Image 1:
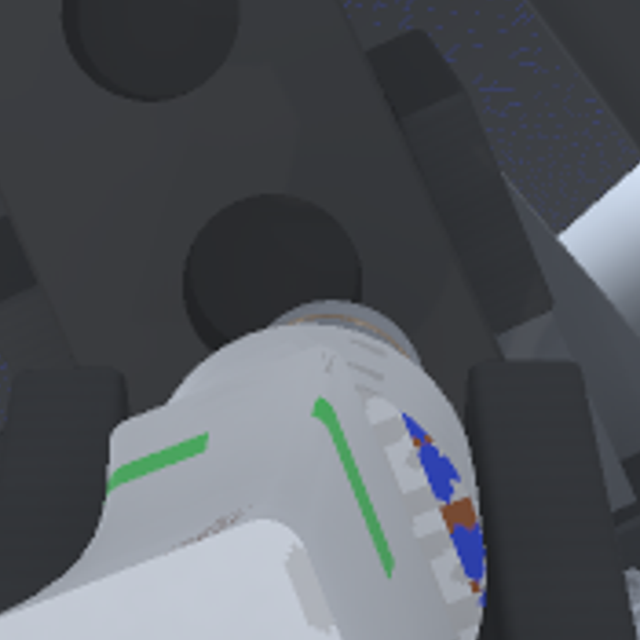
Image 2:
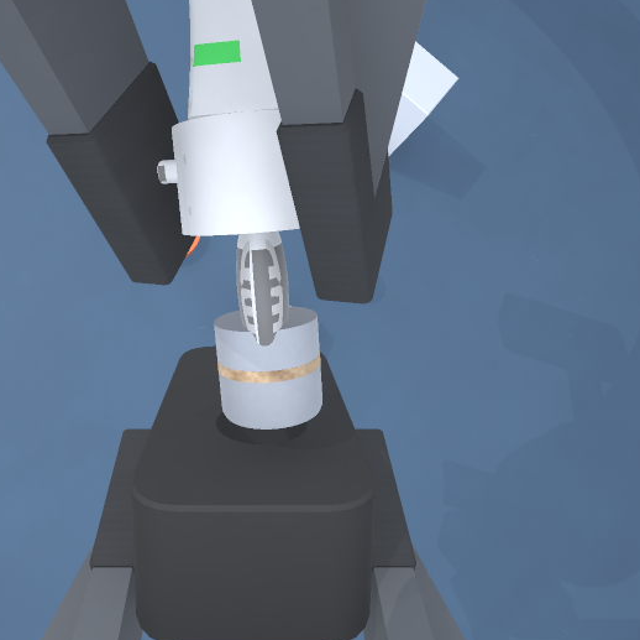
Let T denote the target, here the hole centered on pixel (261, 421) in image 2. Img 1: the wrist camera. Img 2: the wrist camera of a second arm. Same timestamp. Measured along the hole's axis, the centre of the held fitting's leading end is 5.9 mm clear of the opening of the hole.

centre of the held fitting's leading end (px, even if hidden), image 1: (334, 391)
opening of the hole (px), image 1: (272, 284)
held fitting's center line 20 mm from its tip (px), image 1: (314, 472)
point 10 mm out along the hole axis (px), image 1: (270, 307)
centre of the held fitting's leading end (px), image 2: (272, 407)
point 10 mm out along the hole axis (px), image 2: (261, 358)
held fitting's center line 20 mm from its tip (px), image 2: (260, 258)
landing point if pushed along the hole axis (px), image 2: (272, 448)
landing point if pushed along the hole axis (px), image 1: (331, 374)
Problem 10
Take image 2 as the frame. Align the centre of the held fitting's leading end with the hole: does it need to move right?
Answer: no
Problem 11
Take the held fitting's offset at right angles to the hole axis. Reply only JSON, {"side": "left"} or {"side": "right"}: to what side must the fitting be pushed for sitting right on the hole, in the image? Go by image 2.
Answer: {"side": "left"}
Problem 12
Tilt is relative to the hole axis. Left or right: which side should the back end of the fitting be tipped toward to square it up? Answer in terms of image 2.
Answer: Right
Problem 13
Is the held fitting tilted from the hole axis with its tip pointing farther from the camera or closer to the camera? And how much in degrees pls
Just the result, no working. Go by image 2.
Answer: 1° closer
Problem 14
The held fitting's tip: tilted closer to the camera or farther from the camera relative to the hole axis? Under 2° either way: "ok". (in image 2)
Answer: ok
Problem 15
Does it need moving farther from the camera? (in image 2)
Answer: Yes.
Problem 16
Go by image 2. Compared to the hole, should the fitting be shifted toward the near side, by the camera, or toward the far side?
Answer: Toward the far side, 7.9 mm.
